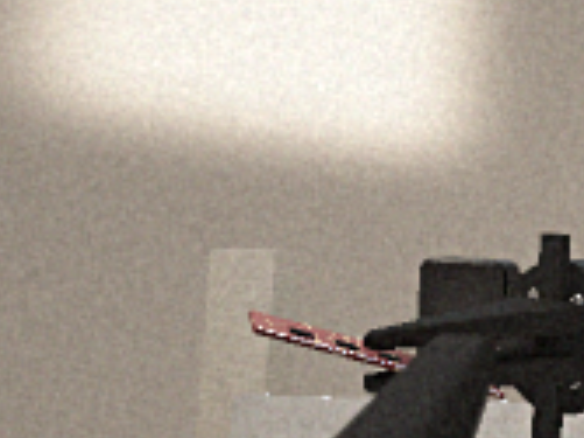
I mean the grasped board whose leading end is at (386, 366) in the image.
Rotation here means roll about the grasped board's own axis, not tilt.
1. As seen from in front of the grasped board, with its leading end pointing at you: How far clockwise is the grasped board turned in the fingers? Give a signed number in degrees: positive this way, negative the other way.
+17
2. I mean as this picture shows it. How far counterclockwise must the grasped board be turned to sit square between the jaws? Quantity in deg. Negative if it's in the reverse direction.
+17
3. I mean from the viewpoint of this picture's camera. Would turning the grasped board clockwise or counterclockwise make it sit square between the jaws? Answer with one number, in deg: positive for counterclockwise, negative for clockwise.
+17
